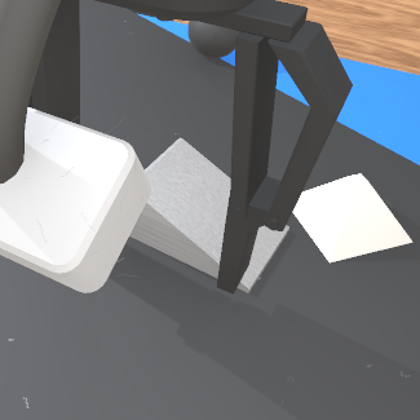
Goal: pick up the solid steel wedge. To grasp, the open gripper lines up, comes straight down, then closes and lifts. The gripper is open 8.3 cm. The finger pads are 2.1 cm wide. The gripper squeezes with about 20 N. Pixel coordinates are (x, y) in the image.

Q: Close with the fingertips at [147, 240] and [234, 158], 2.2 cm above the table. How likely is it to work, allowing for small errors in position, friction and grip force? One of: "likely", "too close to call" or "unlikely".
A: likely
